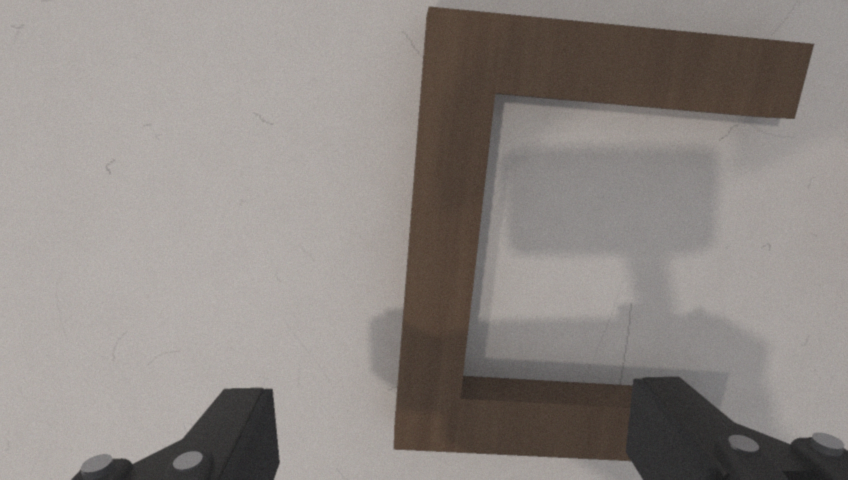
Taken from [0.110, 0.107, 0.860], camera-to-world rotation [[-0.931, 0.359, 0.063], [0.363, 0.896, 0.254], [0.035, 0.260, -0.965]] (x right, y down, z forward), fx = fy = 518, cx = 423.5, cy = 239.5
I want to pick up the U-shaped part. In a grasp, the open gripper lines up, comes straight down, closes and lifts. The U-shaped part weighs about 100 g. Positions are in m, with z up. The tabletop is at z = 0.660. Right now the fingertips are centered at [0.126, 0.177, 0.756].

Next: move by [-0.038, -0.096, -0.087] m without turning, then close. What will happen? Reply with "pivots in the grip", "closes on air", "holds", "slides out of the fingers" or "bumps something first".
bumps something first

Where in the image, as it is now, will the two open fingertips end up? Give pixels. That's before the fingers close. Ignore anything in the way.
[316, 2] and [553, 1]

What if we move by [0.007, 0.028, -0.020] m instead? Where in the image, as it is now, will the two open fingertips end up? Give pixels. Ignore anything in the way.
[313, 469] and [600, 460]
